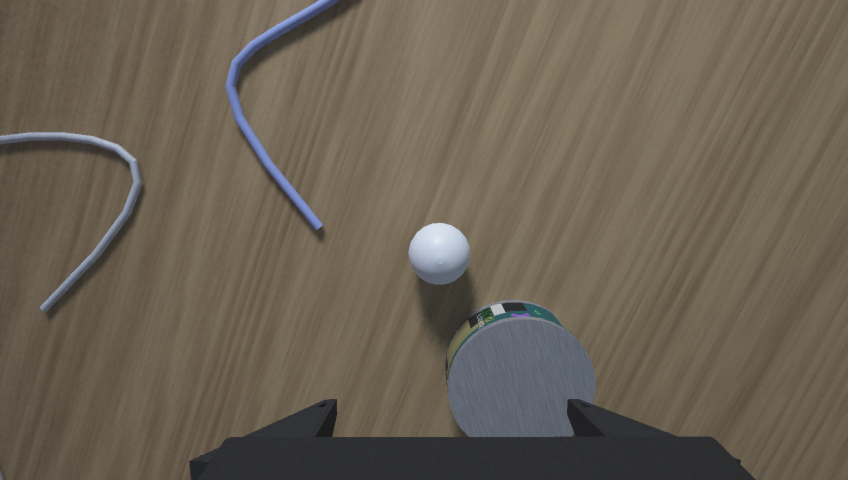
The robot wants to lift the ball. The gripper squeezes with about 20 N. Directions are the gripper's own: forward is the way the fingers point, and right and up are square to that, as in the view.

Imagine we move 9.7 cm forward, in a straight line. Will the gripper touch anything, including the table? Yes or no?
No

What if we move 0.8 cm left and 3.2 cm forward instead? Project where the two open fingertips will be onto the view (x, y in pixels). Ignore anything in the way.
[330, 365] and [524, 365]

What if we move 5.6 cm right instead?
[497, 406] and [727, 406]

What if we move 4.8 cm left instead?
[197, 406] and [429, 406]

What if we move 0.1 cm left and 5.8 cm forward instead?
[356, 340] and [527, 340]

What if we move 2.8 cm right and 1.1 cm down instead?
[418, 435] and [645, 435]

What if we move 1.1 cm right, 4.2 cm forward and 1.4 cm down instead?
[380, 384] and [562, 384]

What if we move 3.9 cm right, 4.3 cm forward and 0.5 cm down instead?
[443, 365] and [625, 365]
